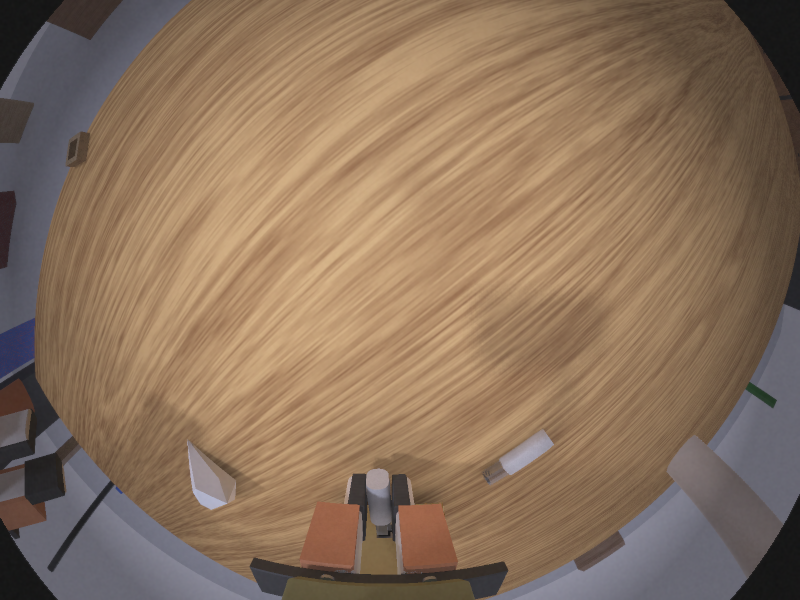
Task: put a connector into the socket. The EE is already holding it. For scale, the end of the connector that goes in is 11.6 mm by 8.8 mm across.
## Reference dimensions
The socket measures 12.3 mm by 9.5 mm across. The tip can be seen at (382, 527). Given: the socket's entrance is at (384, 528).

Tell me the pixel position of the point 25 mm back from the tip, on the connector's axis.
(380, 506)

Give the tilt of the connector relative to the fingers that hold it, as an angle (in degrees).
78

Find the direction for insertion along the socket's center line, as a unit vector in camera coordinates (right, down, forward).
[-0.01, 0.96, 0.27]

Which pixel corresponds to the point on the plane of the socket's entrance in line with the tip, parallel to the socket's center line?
(382, 529)

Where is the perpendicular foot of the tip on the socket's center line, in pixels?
(384, 526)

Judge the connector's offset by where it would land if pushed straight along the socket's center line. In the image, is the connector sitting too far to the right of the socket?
No

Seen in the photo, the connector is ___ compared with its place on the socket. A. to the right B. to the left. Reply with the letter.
B

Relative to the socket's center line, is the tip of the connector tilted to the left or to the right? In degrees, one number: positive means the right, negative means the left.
2

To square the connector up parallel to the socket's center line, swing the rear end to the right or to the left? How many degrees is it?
2° right
